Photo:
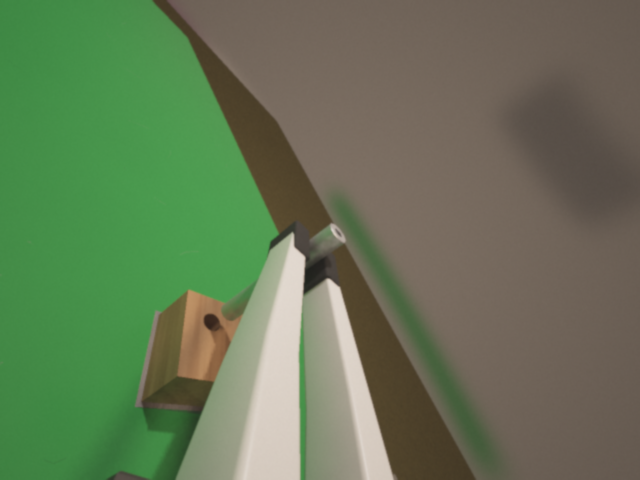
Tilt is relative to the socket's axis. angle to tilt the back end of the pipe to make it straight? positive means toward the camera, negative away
-2°

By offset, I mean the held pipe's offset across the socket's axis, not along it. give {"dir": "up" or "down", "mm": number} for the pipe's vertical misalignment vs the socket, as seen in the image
{"dir": "down", "mm": 1.5}
